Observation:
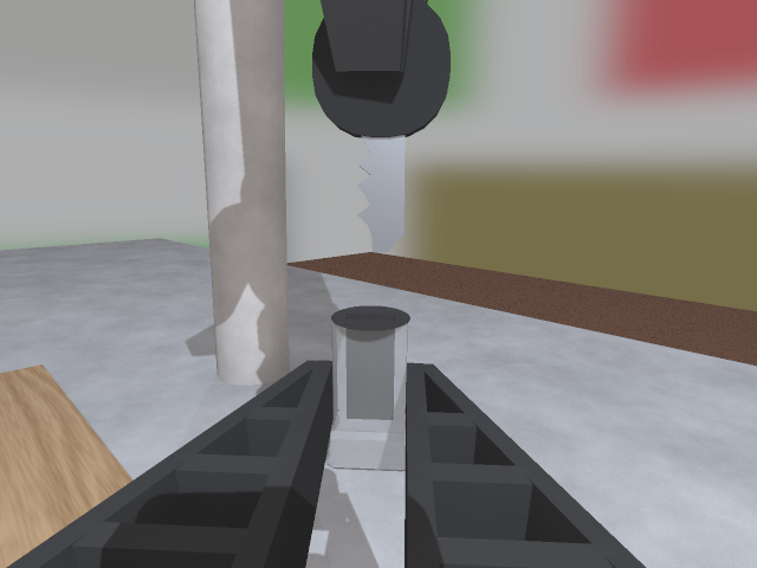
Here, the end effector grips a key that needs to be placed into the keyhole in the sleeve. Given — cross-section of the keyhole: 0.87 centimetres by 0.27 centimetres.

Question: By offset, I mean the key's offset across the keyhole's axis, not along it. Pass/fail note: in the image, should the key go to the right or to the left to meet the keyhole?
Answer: To the left
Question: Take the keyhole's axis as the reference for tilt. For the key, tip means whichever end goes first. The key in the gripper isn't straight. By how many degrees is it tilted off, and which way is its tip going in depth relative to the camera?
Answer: 8°, tip toward the camera
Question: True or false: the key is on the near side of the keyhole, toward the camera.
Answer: False
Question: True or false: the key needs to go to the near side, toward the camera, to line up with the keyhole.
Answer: True
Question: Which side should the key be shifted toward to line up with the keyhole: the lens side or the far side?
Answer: the lens side
